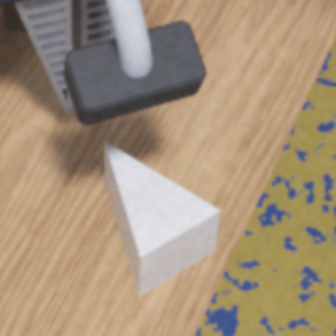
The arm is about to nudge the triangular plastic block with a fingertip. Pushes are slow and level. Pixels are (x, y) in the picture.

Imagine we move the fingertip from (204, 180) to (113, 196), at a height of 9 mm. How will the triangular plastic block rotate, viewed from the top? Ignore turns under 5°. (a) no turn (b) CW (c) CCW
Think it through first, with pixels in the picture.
In the picture, it goes mostly left.
The center of mass is at (153, 223). Projected to the push's height, it's at (152, 234).
The push's line passes above the center of mass.
Pushing left, above the center of mass, turns it counterclockwise.
Answer: c
